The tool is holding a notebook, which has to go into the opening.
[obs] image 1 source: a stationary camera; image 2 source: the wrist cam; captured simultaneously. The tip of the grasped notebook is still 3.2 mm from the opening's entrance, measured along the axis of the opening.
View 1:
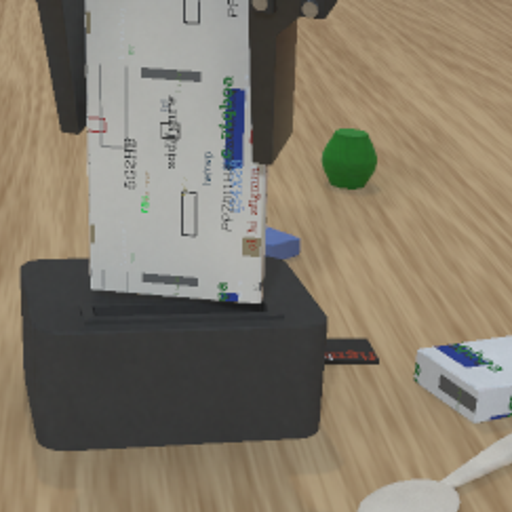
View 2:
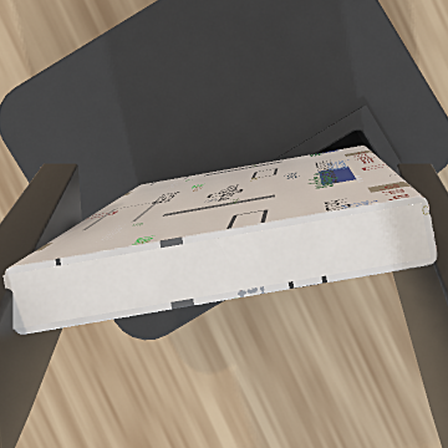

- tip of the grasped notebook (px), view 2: [254, 183]
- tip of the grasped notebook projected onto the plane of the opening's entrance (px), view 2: [254, 182]
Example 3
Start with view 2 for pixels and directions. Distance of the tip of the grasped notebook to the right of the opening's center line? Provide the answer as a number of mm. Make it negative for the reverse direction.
-4
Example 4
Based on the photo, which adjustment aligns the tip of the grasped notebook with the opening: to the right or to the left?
right
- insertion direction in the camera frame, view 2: [0.01, -0.04, 1.00]
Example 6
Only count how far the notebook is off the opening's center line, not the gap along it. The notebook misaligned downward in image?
No
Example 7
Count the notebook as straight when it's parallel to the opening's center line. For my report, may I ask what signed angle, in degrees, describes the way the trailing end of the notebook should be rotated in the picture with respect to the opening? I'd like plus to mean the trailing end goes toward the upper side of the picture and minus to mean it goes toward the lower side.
-2°
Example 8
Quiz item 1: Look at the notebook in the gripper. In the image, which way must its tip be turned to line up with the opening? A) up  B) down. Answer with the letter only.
A
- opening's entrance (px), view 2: [270, 204]
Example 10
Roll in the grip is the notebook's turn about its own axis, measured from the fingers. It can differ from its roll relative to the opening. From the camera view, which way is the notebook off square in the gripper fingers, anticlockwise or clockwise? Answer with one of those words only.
anticlockwise
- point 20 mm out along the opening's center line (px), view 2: [269, 218]
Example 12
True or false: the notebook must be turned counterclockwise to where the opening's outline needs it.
True
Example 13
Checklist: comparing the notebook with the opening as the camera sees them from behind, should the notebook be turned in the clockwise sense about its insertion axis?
No
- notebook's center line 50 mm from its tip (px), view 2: [242, 212]
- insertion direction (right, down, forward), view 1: [-0.07, 0.87, 0.49]
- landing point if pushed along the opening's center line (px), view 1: [176, 301]
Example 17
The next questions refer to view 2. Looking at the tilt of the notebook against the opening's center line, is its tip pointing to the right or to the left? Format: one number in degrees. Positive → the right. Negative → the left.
1
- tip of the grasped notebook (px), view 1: [177, 292]
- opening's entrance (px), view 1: [181, 308]
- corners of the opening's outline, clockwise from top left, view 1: [91, 305], [262, 301], [269, 311], [95, 316]
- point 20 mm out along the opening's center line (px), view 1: [182, 251]
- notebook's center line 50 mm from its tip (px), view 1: [178, 145]
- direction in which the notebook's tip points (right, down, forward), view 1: [-0.06, 0.89, 0.46]
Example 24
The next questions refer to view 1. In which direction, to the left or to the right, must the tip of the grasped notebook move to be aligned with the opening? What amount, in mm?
right, 2 mm
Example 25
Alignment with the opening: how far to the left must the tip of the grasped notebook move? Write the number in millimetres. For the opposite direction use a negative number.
-2
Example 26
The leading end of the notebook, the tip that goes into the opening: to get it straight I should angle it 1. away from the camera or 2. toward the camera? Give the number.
1
